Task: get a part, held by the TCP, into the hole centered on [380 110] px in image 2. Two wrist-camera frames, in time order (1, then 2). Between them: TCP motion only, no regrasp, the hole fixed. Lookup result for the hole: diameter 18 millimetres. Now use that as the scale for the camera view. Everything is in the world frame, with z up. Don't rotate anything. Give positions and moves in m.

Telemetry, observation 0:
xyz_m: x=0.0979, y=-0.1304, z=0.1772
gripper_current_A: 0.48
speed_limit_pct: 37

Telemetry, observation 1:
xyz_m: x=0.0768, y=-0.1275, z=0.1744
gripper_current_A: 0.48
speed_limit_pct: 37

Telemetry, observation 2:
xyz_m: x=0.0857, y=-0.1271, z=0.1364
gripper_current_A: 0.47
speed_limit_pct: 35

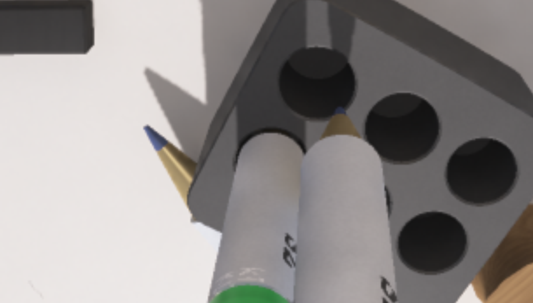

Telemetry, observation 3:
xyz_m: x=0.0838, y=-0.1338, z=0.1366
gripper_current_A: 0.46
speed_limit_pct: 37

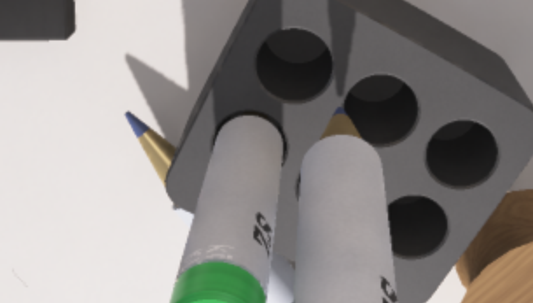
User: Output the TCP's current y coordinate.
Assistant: -0.1338 m

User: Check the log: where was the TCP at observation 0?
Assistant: x=0.0979, y=-0.1304, z=0.1772

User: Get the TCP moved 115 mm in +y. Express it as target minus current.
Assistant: x=0.0000, y=0.1150, z=0.0000
